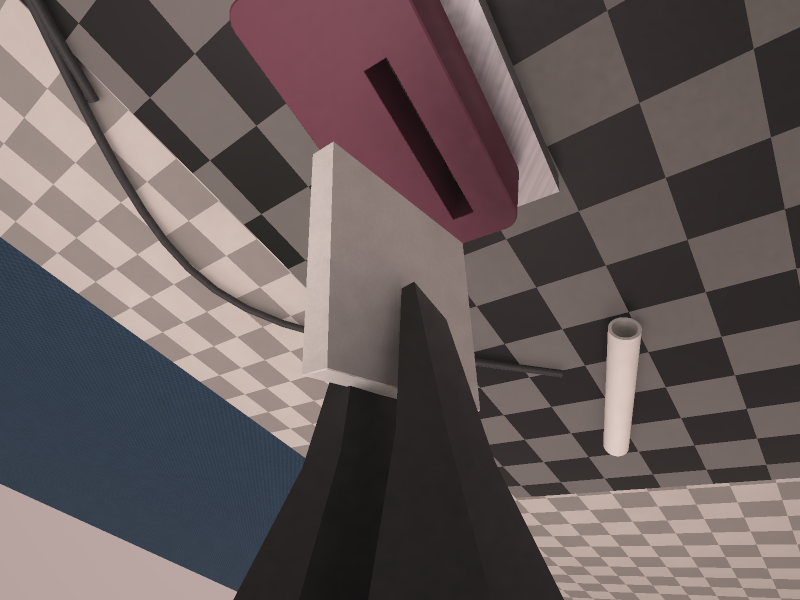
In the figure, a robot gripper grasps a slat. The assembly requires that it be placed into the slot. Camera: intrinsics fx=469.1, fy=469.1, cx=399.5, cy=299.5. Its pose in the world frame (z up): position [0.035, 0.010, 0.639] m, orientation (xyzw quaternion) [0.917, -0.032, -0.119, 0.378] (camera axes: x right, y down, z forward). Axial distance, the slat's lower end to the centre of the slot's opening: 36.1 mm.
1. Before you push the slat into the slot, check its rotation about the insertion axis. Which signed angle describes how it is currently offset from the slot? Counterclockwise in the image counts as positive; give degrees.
+3°
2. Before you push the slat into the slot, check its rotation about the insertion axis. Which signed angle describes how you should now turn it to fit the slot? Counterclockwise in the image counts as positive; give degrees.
-3°
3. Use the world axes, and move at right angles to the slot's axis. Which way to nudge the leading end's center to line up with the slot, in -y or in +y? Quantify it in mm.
2.7 mm -y
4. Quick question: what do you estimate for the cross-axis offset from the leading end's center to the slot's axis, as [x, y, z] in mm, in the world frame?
[0.3, -2.7, 0.0]
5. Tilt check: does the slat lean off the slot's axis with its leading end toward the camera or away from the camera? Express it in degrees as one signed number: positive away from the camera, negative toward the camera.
-17
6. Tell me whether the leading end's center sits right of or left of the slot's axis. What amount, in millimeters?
1.4 mm left
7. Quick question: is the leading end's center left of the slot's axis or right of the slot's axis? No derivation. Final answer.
Left
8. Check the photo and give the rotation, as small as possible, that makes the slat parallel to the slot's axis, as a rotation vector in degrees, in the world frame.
[-22, -10, 0]
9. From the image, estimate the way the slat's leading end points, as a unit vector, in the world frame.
[-0.16, 0.38, -0.91]
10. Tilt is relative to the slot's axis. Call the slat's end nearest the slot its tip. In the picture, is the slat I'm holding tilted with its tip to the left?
Yes
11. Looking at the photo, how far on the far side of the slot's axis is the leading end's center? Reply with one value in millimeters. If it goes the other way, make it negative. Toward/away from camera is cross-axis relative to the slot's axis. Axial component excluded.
-2.3
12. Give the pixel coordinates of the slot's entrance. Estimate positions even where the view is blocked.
(423, 148)
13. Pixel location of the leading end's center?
(399, 204)
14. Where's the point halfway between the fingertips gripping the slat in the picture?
(398, 314)
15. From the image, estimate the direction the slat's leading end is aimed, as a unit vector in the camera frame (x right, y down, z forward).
[-0.04, -0.91, 0.41]
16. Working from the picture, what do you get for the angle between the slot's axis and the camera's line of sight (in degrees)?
29
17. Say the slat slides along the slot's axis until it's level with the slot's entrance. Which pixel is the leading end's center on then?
(421, 140)
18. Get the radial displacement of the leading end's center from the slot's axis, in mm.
2.7
